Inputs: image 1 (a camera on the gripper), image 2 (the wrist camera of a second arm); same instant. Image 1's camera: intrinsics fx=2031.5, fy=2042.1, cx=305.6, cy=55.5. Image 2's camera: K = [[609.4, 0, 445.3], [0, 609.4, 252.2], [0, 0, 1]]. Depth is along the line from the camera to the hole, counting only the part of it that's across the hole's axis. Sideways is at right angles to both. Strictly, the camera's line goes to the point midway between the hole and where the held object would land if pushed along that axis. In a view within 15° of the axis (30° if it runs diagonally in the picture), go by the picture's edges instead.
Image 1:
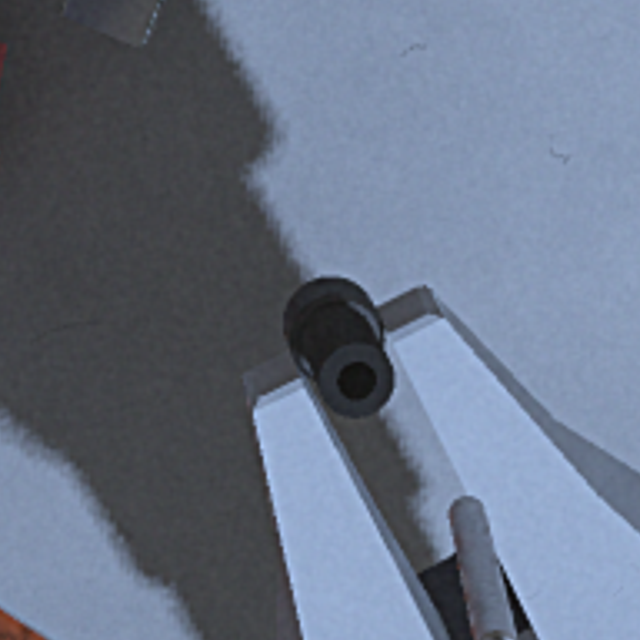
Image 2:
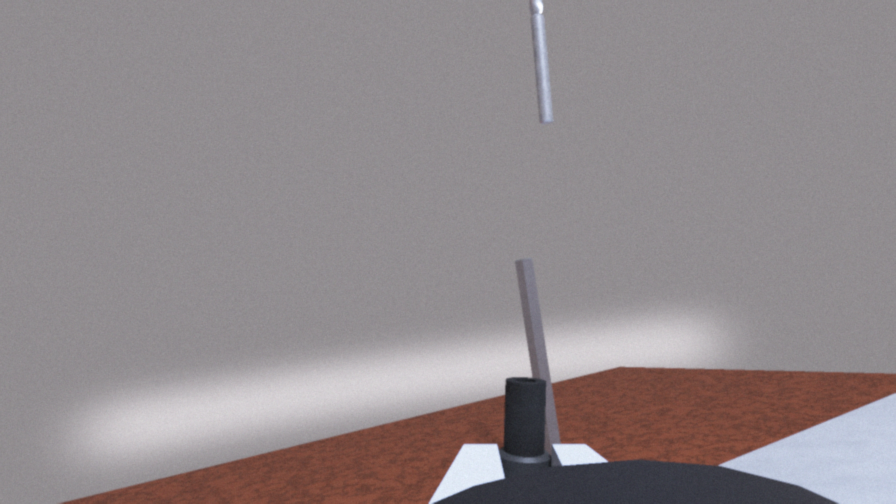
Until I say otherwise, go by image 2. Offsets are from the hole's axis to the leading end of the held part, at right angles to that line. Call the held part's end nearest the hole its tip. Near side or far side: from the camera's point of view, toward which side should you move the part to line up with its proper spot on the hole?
Near side

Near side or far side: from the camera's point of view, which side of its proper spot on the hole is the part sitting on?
Far side

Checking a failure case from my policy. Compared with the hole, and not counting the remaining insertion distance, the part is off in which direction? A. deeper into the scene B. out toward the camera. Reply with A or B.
A

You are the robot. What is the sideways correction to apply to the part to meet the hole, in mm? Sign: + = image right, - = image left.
-2.9 mm

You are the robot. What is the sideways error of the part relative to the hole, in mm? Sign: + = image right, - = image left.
+2.9 mm

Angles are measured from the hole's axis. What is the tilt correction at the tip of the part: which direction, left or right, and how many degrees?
Left, 6.3°

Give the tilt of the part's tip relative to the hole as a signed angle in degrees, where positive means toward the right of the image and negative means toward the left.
+6.3°

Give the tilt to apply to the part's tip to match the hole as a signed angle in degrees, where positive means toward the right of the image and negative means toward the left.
-6.3°
